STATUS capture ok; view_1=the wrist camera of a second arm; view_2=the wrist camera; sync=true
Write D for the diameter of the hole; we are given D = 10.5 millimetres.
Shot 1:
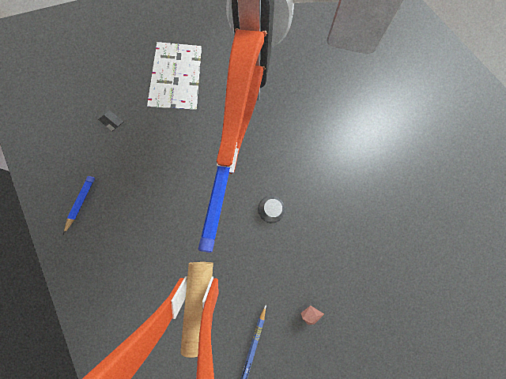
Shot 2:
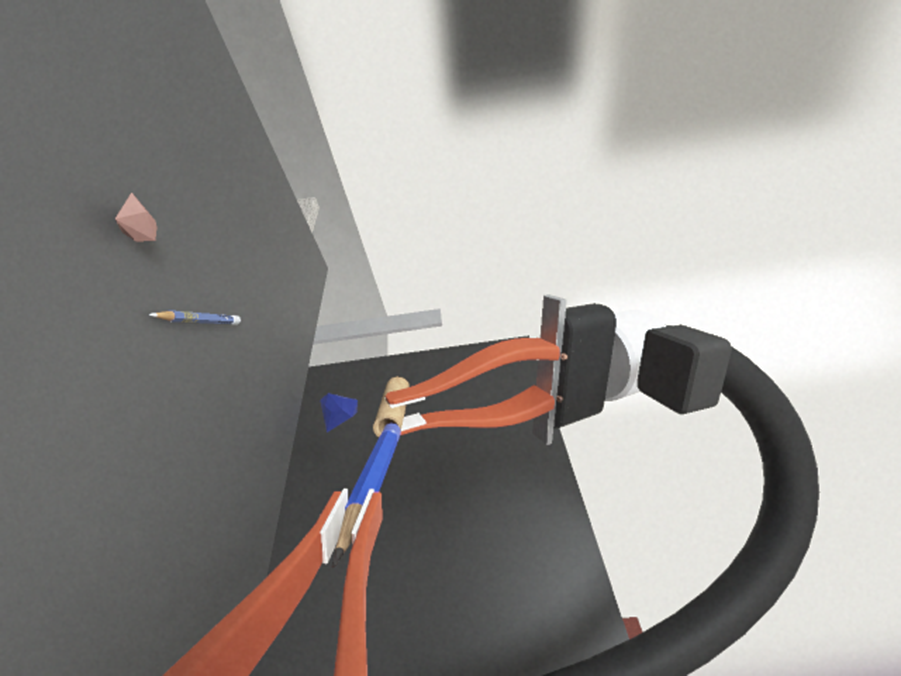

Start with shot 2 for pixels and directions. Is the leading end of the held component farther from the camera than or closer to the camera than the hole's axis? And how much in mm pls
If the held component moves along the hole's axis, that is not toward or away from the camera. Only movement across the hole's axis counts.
Closer, 4.0 mm

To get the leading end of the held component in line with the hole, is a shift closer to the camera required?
No

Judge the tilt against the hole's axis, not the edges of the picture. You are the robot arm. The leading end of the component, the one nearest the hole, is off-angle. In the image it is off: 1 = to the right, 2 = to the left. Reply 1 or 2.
1

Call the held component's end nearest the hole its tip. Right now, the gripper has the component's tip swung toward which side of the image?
Right

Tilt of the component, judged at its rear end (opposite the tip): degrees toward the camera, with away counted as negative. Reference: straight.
7°
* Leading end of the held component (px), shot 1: x=204, y=251
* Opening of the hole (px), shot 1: x=201, y=262
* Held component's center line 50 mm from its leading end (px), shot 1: x=220, y=181
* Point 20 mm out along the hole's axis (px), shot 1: x=203, y=232
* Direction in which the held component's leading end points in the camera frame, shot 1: [-0.15, 0.93, -0.33]
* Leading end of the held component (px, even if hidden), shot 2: x=392, y=430
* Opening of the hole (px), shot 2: x=387, y=428
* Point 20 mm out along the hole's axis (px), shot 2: x=381, y=451
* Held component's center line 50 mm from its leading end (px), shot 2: x=367, y=488
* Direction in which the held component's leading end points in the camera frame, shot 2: [0.03, -0.18, 0.98]
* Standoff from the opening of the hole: 7.2 mm
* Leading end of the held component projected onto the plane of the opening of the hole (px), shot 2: x=394, y=423
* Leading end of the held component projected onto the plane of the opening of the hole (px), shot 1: x=204, y=263
